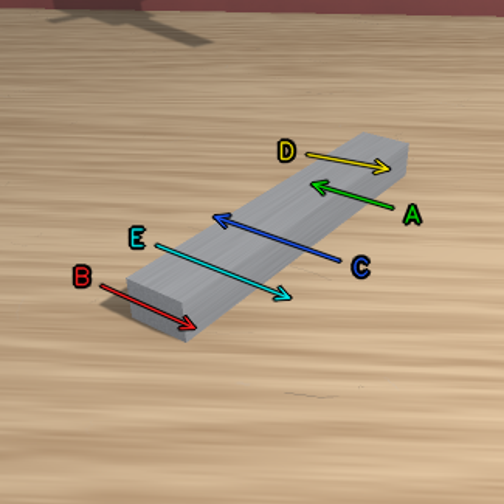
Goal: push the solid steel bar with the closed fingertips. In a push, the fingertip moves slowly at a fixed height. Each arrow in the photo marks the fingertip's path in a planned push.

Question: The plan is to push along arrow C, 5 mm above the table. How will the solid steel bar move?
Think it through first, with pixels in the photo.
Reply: The push goes from [339, 260] to [215, 217].
In the photo, it goes mostly left.
The center of mass is at [291, 217]. Projected to the push's height, it's at [291, 226].
The push's line passes below the center of mass.
Pushing left, below the center of mass, turns it clockwise.
Answer: It slides, and turns clockwise by about 35° (seen from above).
